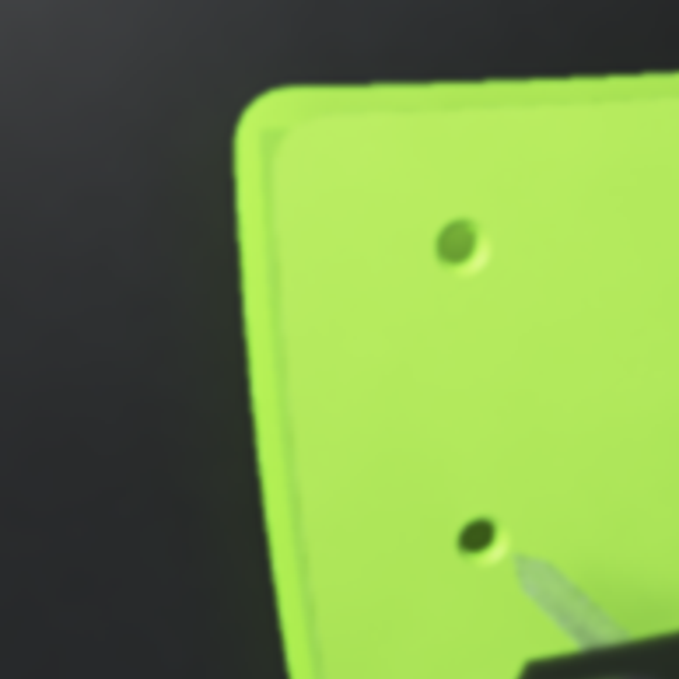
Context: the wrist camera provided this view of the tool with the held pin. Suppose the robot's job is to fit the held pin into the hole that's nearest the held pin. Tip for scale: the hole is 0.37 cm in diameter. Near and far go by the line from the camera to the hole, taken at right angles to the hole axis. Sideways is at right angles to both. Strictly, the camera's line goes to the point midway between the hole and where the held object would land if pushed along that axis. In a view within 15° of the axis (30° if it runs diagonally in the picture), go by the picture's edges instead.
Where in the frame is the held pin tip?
[514, 555]
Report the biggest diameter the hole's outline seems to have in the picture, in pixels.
39 px
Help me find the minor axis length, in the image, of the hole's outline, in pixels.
35 px
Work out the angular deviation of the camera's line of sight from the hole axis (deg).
31°
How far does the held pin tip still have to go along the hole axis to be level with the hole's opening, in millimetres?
8.4 mm
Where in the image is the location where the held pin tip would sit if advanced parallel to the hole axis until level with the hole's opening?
[478, 519]
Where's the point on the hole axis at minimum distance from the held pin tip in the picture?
[519, 578]
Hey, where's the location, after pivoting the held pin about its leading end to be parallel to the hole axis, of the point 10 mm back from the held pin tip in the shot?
[563, 602]
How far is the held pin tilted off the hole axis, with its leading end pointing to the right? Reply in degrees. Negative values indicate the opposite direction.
0
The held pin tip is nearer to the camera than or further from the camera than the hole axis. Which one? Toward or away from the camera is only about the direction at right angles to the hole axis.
nearer
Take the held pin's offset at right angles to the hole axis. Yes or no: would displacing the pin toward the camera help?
No
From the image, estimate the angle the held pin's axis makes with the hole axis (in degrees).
0°
